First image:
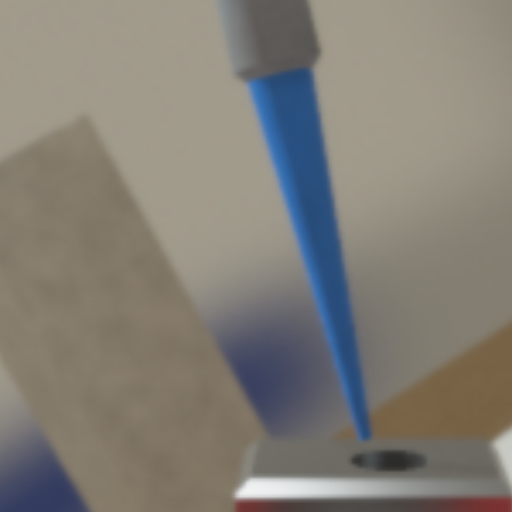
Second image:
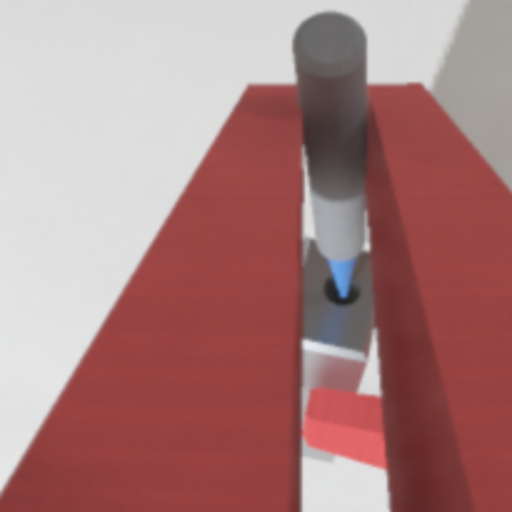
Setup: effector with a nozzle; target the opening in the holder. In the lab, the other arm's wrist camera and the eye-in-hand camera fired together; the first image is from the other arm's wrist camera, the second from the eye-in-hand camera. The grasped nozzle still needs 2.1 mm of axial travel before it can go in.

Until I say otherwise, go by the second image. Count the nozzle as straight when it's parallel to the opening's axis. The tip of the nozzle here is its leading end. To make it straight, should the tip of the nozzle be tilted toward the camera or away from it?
The tip should be tilted 13° toward the camera.

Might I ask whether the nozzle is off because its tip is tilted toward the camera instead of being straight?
No

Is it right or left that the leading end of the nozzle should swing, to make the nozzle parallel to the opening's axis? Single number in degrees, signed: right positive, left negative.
-5

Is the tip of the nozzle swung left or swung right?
It's swung right.

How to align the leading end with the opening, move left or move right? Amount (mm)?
left, 0.6 mm

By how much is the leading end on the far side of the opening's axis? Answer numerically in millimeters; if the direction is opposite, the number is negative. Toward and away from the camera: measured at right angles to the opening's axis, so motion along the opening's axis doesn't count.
-2.1

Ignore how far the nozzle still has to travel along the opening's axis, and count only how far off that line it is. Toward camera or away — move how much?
2.1 mm away from the camera.

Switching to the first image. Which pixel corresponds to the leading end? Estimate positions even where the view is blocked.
x=365, y=439

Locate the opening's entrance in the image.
x=389, y=460

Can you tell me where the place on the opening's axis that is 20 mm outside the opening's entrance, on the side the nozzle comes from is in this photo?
x=391, y=234

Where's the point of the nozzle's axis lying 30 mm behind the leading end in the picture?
x=286, y=104

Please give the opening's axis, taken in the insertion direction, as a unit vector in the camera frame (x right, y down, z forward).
[0.00, 0.96, 0.29]

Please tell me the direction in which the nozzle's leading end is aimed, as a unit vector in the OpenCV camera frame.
[0.23, 0.95, 0.20]

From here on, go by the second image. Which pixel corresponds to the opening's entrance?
x=342, y=289

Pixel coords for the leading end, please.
x=343, y=294

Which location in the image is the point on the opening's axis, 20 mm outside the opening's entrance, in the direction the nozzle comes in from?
x=355, y=235

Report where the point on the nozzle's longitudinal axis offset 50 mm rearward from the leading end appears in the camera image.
x=338, y=201

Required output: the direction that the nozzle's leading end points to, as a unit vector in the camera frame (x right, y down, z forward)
[0.03, 0.51, 0.86]

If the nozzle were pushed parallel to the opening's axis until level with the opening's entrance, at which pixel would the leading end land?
x=342, y=299

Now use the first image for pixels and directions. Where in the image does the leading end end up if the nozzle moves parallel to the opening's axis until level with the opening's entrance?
x=365, y=461

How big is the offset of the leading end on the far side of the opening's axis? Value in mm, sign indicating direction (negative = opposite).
-0.6
